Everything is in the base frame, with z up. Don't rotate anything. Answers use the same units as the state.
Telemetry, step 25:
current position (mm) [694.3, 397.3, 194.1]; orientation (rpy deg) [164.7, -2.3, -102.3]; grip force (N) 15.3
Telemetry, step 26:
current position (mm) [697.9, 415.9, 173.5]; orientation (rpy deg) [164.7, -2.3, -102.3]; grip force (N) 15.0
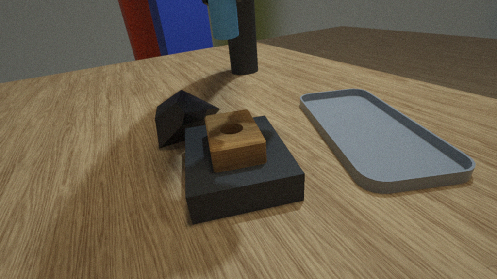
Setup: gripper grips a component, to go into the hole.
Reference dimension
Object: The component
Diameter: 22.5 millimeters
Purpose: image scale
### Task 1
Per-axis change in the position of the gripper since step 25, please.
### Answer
[3.6, 18.6, -20.6]

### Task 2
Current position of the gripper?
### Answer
[697.9, 415.9, 173.5]

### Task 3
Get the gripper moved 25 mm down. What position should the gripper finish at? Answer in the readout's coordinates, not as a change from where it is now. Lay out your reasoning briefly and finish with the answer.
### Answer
Now at [697.9, 415.9, 173.5]
Move by [0.0, 0.0, -25.0]
x: 697.9 + 0.0 = 697.9
y: 415.9 + 0.0 = 415.9
z: 173.5 - 25.0 = 148.5
Answer: [697.9, 415.9, 148.5]
